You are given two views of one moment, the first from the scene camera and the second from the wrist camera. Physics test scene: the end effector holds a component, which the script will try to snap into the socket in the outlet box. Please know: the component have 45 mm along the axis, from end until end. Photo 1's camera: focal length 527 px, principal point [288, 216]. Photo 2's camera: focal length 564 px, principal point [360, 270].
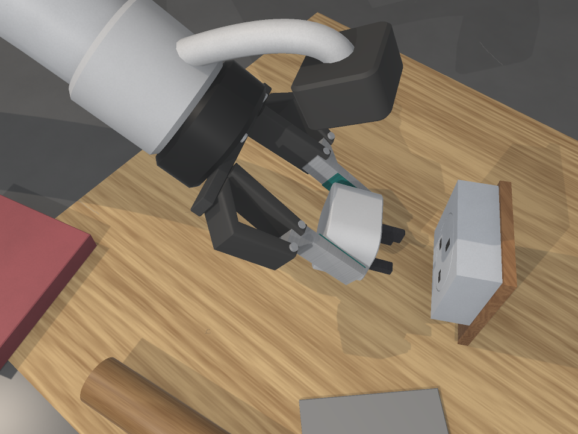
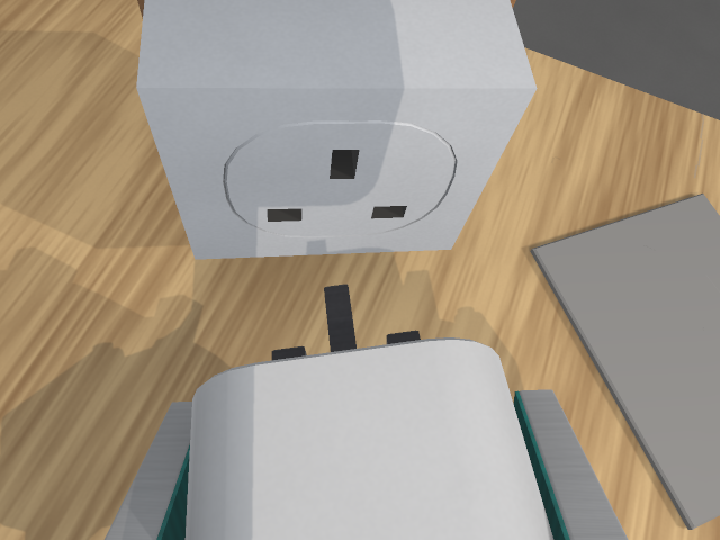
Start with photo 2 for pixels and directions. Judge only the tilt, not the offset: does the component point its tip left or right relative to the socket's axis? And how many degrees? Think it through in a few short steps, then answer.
Tip at [341, 319]
30 mm back along its center line: [362, 491]
If it were straight, that would be at [357, 497]
The difference has a component of 5.7 px right
At about 6.53 px/mm, that's 5.7 / 6.53 = 0.9 mm
Its tail end leans asin(0.9 / 30) = 2° that way, so its tip points left
=> Left, 2°
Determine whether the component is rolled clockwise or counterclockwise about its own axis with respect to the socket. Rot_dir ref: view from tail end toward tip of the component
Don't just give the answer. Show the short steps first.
Across its tip, its midline runs from [263, 329] to [419, 308]
Matched to the socket, that would run from [262, 324] to [418, 314]
So it's rolled about 8° counterclockwise
=> Counterclockwise
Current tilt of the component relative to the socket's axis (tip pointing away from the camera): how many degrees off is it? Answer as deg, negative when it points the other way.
10
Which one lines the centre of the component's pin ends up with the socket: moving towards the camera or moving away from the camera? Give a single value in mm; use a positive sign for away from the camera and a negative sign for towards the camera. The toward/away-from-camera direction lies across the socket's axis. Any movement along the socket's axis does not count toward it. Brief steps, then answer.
Photo 2: tip at [341, 319], socket at [340, 188]
Photo 1: tip at [397, 244], socket at [444, 251]
Let g be the gap along the axis, d the offset away from photo 2's camera, and s the offset to the right in photo 2
s ≈ -2.2 mm
In photo 2 it looks 23.2 mm out along the axis: 0.83 g + 0.56 d + 0.01 s = 23.2
In photo 1 it looks 0.3 mm across the axis (down is positive): 0.63 d + 0.77 s = 0.3
Solving: g = 25.8 mm, d = 3.2 mm
=> -3.2
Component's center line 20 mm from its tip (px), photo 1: [365, 235]
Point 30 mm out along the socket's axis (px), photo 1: [391, 242]
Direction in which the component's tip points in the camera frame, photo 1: [0.97, 0.25, 0.06]
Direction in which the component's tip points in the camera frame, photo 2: [-0.12, -0.81, 0.58]
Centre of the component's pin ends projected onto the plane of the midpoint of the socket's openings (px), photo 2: [330, 197]
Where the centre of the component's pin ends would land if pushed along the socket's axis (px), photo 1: [442, 252]
